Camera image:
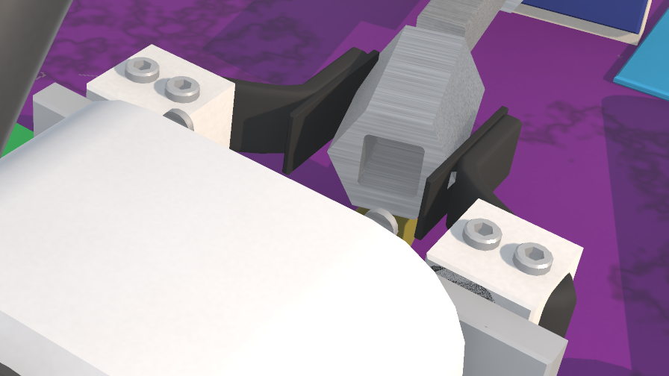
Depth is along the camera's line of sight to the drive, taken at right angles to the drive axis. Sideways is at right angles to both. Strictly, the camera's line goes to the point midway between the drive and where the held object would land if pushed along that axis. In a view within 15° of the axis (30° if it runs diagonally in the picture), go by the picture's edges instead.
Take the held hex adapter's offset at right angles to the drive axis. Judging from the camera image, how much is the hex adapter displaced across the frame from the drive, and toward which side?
2.0 mm toward the right
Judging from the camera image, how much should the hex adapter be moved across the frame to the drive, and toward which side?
2.0 mm toward the left
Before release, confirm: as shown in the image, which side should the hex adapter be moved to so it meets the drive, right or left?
Left
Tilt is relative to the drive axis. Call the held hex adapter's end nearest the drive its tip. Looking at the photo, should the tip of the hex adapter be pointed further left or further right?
It should be pointed further right.
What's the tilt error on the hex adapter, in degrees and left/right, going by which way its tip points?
7° left
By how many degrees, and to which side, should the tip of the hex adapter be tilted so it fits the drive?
7° to the right
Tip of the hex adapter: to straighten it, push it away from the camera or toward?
Toward
